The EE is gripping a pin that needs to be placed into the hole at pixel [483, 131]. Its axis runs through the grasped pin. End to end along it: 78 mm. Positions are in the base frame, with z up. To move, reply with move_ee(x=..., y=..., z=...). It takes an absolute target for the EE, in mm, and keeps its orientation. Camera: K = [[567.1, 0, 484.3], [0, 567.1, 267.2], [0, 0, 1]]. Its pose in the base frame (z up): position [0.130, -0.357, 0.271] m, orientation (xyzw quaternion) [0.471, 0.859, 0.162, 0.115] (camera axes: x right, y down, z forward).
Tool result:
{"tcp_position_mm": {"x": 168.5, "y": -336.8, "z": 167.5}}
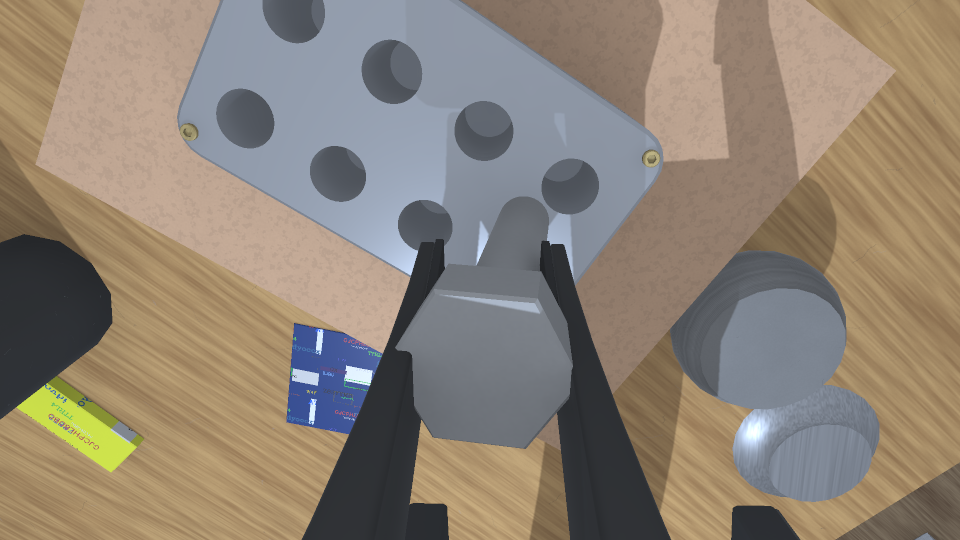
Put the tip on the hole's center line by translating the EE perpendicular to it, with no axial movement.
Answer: move_ee(x=155.9, y=-357.7, z=167.5)
